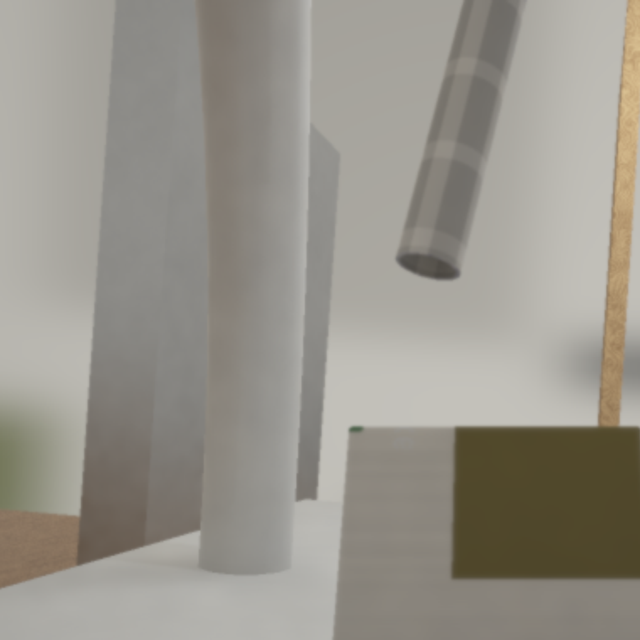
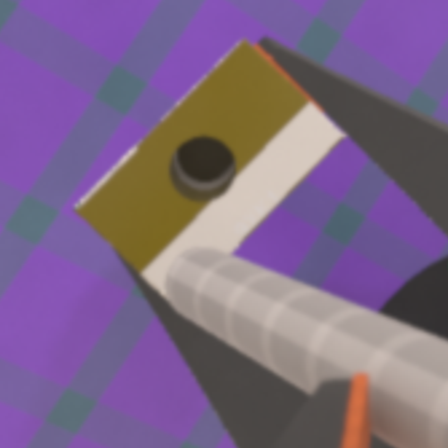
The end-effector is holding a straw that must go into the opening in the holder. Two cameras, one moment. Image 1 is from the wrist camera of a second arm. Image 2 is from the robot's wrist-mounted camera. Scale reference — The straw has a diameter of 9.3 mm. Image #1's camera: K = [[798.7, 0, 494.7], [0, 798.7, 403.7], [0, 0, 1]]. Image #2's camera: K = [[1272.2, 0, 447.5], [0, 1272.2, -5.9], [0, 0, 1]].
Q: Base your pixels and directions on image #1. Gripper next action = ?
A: Tilt the straw's tail end 12° left and 11° away from the camera, pivoting on its tip. Move the straw 9.3 mm right and 8.5 mm away from the camera. Then slide it straight in.
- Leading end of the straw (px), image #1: (427, 266)
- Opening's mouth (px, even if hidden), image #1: (491, 457)
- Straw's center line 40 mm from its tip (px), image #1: (489, 21)
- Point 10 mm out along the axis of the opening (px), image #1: (491, 390)
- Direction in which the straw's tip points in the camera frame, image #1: [-0.21, 0.95, -0.21]
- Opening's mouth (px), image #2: (203, 169)
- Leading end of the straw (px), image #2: (200, 282)
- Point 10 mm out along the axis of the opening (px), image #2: (201, 175)
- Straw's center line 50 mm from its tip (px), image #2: (336, 350)
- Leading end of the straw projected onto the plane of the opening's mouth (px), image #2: (203, 252)
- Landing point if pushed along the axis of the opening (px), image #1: (421, 433)
